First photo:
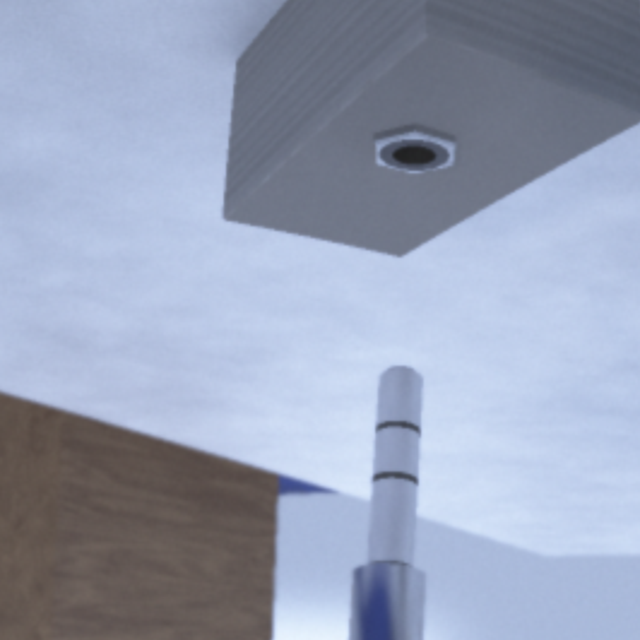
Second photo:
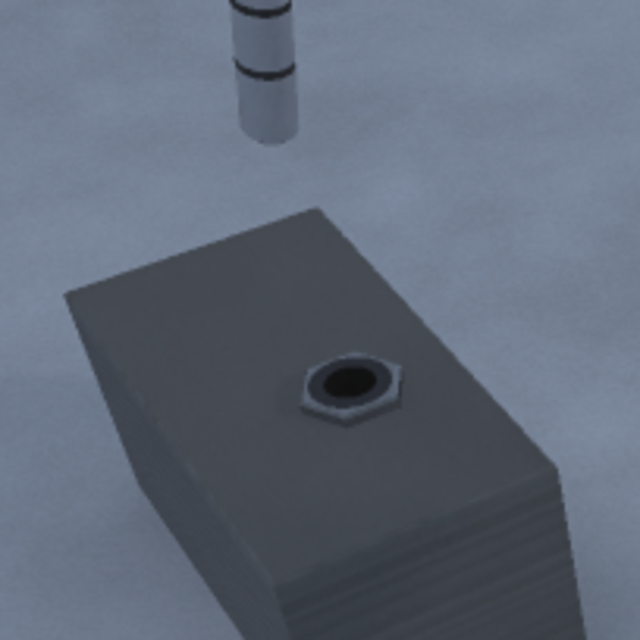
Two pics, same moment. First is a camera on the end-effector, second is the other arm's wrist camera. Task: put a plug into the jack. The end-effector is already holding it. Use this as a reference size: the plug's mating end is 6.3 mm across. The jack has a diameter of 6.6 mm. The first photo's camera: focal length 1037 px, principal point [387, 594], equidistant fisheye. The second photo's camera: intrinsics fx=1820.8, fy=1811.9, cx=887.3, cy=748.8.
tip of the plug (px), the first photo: [401, 372]
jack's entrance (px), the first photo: [414, 155]
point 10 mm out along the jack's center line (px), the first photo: [412, 215]
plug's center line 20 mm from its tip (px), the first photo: [393, 503]
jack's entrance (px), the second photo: [350, 382]
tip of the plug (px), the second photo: [270, 133]
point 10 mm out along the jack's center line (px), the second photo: [332, 316]
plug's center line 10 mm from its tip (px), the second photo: [264, 55]
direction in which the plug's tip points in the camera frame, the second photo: [-0.20, 0.60, 0.78]
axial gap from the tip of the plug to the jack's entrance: 33.4 mm
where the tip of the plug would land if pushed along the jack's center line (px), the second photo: [335, 371]
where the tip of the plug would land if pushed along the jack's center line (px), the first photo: [406, 164]
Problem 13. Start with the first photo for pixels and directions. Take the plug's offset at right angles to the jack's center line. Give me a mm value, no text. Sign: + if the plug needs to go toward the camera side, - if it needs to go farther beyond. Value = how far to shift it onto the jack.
3.1
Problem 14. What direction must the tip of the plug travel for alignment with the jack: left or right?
right
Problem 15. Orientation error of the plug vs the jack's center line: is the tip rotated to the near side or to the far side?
far side
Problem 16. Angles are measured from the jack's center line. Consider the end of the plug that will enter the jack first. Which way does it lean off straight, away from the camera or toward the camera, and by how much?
Away from the camera, 12°
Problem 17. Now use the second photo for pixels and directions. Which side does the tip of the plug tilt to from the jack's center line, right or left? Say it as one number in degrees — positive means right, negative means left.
-9
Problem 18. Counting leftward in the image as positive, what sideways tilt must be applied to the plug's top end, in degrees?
9°
